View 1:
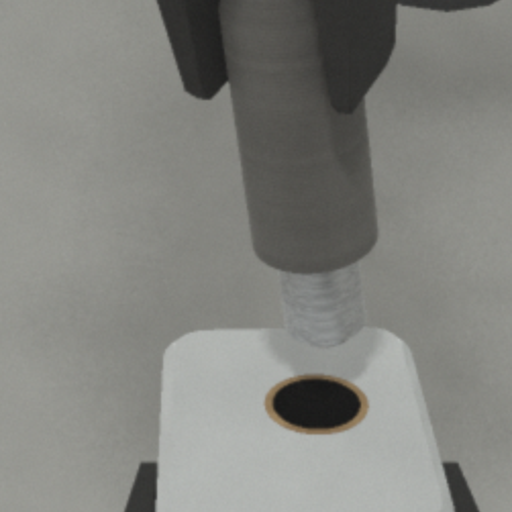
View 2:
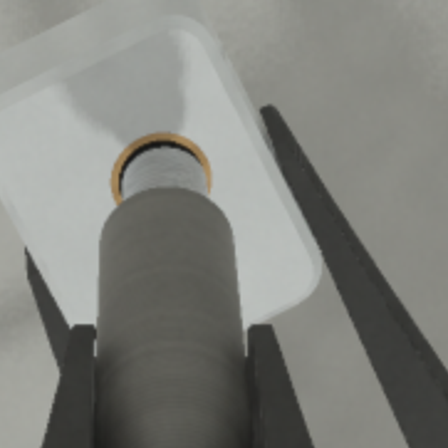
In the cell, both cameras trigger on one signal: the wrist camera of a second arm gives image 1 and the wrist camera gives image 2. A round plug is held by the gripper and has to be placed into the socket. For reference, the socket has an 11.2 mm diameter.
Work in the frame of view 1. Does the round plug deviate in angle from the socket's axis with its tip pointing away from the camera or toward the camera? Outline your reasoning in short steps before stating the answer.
If it were straight, the round plug would be seen about 59° from end-on
It's seen about 53° from end-on
Its back end leans 59 - 53 = 6° toward the camera, so its tip points away from the camera
Final answer: away
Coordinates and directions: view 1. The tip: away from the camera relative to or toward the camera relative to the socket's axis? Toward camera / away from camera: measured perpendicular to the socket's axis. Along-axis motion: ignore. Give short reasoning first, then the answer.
View 1: tip at [326, 329], socket at [316, 403]
View 2: tip at [164, 177], socket at [161, 180]
Let g be the gap along the axis, d the offset away from view 1's camera, and s the offset to the right in view 1
s ≈ 1.1 mm
In view 1 it looks 9.0 mm out along the axis: 0.83 g + 0.55 d = 9.0
In view 2 it looks -0.3 mm out along the axis: 0.42 g - 0.9 d - 0.16 s = -0.3
Solving: g = 8.2 mm, d = 4.0 mm
Final answer: away
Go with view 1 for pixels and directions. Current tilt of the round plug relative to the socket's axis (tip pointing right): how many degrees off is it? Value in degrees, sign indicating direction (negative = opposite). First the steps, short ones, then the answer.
Tip at [326, 329]
30 mm back along its center line: [301, 122]
If it were straight, that would be at [329, 109]
The difference has a component of 28.6 px left
At about 8.36 px/mm, that's 28.6 / 8.36 = 3.4 mm
Its back end leans asin(3.4 / 30) = 7° that way, so its tip points right
Final answer: +7
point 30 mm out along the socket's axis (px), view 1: [319, 185]
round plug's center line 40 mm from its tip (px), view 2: [172, 399]
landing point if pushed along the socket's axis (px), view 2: [159, 150]
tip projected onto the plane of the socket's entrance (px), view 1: [325, 386]
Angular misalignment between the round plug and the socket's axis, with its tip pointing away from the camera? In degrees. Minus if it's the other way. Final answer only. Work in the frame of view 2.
-8
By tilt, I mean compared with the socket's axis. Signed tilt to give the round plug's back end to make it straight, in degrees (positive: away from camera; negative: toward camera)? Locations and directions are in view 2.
-8°
